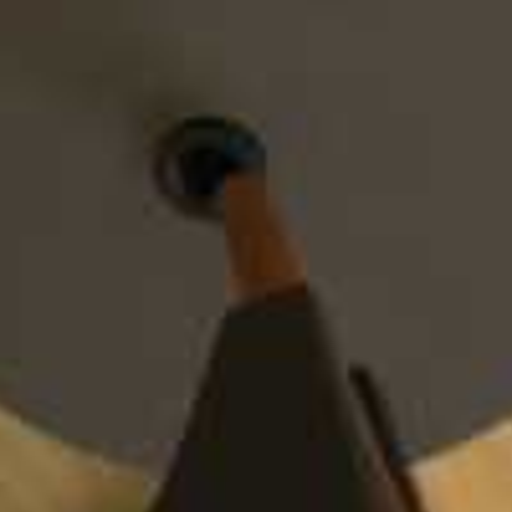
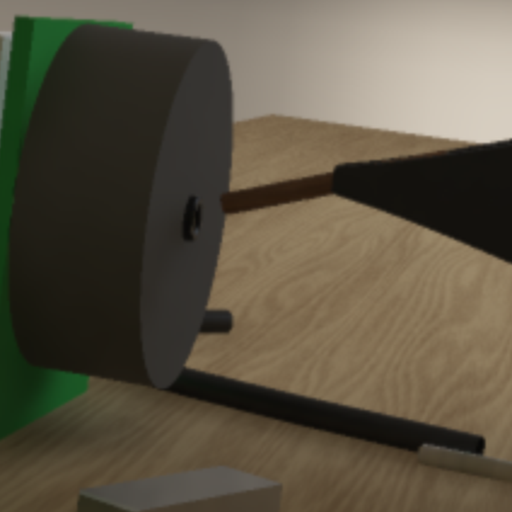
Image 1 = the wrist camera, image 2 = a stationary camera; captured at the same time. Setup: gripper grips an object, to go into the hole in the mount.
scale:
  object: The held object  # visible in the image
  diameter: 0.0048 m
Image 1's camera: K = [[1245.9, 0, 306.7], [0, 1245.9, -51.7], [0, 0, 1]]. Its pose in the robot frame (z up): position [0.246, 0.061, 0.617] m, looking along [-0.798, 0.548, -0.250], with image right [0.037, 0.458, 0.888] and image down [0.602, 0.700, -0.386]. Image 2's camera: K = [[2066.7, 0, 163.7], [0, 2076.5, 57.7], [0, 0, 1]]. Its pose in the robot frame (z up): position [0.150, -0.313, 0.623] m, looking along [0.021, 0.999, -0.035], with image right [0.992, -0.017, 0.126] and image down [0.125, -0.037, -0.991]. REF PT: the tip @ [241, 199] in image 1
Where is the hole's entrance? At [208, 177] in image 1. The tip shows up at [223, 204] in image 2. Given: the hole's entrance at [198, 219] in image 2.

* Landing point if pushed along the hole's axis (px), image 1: [249, 166]
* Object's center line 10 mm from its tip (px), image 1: [262, 255]
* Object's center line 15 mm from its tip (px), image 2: [290, 191]
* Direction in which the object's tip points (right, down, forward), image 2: [-0.95, 0.20, 0.25]
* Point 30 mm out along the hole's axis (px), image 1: [135, 435]
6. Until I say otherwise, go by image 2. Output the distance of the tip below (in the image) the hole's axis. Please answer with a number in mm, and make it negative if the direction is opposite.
-3.9
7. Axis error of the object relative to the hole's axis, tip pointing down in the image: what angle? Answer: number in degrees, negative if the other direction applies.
19
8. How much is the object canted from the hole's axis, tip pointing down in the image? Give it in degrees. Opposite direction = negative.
19
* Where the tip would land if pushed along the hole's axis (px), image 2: [200, 201]
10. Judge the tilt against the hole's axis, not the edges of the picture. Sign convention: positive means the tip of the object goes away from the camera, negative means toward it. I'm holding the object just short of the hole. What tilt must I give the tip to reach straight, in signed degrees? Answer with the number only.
-3
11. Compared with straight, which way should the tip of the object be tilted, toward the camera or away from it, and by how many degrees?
Toward the camera, 3°
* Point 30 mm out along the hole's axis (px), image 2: [334, 240]
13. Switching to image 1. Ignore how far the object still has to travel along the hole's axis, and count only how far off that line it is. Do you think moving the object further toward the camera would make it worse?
Yes
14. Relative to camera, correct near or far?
Far
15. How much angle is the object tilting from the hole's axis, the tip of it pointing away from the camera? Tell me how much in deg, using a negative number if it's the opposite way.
13
